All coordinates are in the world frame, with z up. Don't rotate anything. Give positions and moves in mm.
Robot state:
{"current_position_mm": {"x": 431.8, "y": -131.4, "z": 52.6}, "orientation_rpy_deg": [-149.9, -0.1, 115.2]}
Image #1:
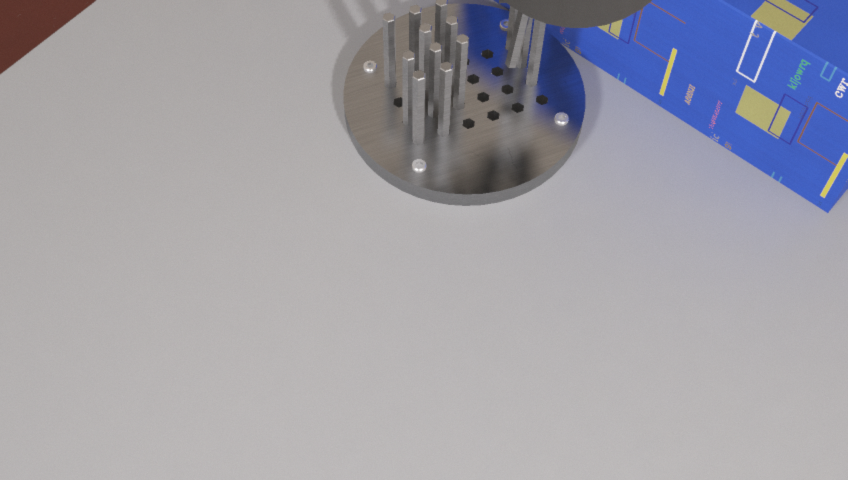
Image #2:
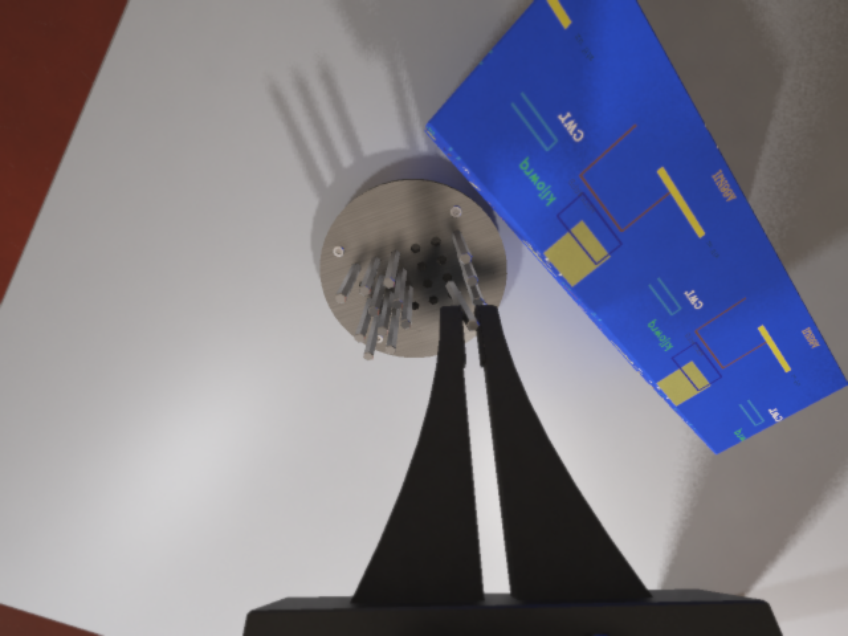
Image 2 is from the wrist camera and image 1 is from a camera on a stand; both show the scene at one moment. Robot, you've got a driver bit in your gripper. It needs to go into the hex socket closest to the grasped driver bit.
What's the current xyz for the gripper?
{"x": 431.8, "y": -131.4, "z": 52.6}
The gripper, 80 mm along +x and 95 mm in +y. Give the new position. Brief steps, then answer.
Now at {"x": 431.8, "y": -131.4, "z": 52.6}
Move by {"x": 80.0, "y": 95.0, "z": 0.0}
x: 431.8 + 80.0 = 511.8
y: -131.4 + 95.0 = -36.4
z: 52.6 + 0.0 = 52.6
=> {"x": 511.8, "y": -36.4, "z": 52.6}
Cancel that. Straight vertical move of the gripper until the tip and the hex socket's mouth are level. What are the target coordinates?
{"x": 431.8, "y": -131.4, "z": 39.5}
